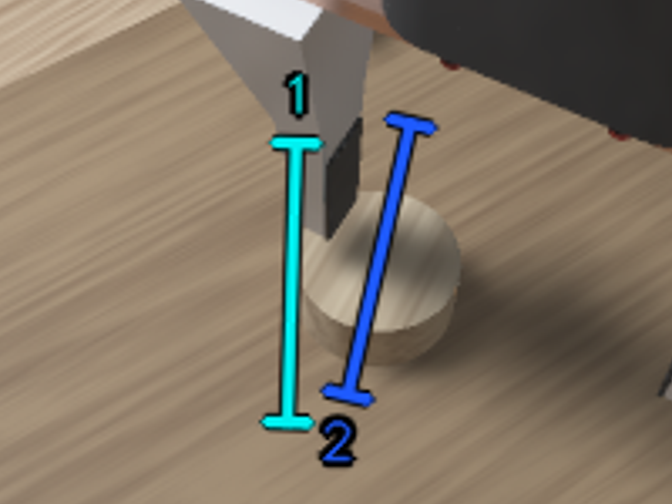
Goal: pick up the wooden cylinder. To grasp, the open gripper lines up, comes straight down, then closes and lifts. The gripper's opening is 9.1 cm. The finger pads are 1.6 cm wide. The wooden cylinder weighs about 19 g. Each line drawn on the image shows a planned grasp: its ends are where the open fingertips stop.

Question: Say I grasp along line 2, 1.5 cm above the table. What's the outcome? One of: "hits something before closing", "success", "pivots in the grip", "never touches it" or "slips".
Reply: success
